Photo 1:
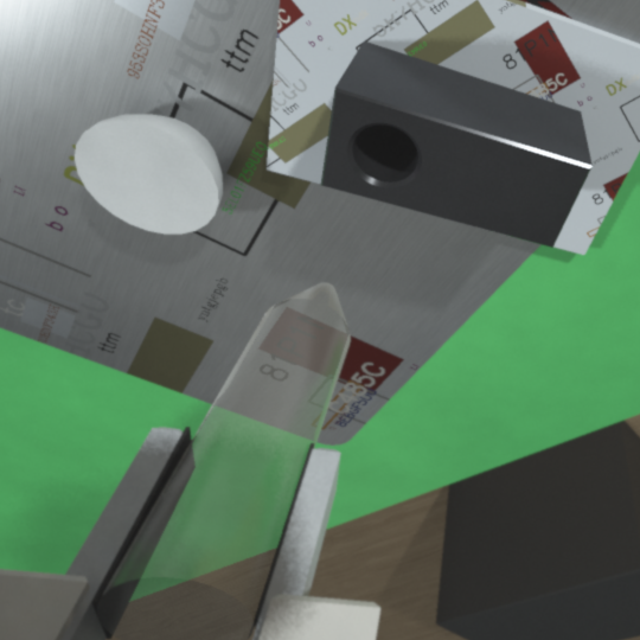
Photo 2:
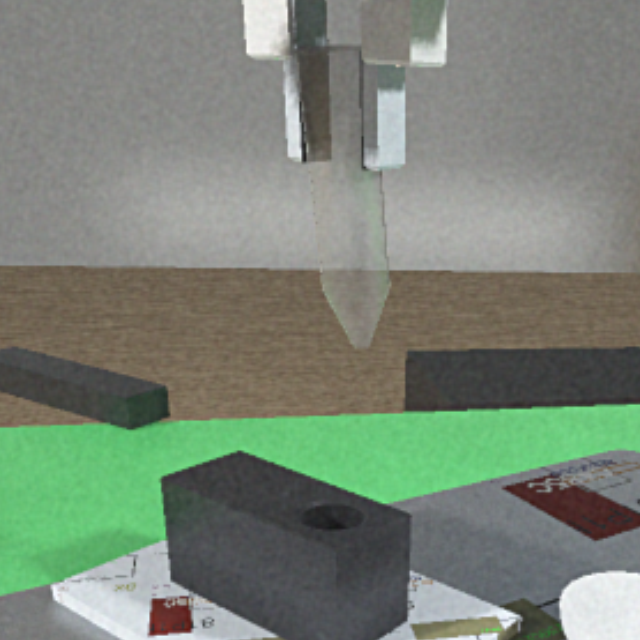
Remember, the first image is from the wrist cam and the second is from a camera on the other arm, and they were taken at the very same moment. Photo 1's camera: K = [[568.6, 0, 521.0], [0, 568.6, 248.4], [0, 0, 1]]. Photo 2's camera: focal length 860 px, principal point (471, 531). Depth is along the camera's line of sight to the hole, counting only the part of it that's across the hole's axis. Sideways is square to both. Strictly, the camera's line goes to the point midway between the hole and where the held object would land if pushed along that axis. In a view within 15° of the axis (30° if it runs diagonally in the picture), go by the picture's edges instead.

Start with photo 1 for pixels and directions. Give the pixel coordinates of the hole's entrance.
(384, 156)

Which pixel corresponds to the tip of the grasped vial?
(325, 290)

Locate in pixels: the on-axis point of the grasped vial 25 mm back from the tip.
(296, 355)

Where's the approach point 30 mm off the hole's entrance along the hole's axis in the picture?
(365, 209)

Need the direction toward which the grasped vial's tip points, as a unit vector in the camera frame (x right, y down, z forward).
[-0.05, -0.50, 0.87]

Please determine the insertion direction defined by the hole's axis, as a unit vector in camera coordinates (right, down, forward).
[-0.01, -0.62, 0.78]

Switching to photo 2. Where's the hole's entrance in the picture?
(332, 514)

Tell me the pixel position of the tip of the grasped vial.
(361, 345)

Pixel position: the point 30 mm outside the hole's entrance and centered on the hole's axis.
(331, 426)

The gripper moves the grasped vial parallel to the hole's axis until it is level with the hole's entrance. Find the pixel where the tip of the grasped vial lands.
(360, 507)

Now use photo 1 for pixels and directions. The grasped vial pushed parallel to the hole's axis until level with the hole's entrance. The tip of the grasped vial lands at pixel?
(368, 178)

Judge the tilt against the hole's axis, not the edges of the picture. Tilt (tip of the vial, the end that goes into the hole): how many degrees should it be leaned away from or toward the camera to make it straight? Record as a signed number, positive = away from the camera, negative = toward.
-8.8°

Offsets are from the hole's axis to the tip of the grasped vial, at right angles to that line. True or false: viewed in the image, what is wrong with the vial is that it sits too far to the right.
False

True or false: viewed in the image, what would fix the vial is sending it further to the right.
True

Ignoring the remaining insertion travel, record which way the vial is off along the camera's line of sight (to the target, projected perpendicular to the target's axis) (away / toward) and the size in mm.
Away, 10.0 mm

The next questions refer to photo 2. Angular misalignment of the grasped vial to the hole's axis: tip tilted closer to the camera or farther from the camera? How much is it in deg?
7.1° farther
